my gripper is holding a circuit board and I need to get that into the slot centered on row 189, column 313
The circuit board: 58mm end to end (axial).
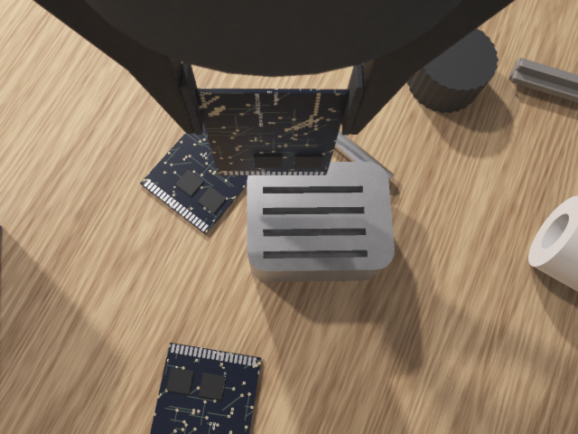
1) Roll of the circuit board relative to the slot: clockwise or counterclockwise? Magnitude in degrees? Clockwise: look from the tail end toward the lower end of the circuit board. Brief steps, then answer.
Across its lower end, its midline runs from (219, 173) to (326, 173)
Matched to the slot, that would run from (219, 174) to (325, 173)
So it's rolled about 1° clockwise
Final answer: clockwise, 1°
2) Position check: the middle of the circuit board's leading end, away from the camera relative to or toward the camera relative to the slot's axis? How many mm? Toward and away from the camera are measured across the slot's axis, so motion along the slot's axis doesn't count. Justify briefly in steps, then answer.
Lower end at (272, 173), slot at (313, 189)
Gap along the axis ≈ 20.1 mm
Pushed straight in, it lands at (272, 190)
Its miss has a component of 6.5 px toward the camera
Scale that way ≈ 2.25 px/mm
Offset = 6.5 / 2.25 = 2.9 mm
Final answer: toward, 2.9 mm
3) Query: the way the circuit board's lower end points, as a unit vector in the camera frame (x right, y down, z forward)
[-0.02, 0.30, 0.95]
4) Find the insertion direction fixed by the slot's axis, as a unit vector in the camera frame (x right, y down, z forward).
[-0.02, 0.28, 0.96]
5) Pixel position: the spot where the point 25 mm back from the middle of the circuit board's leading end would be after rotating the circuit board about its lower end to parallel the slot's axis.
(272, 146)
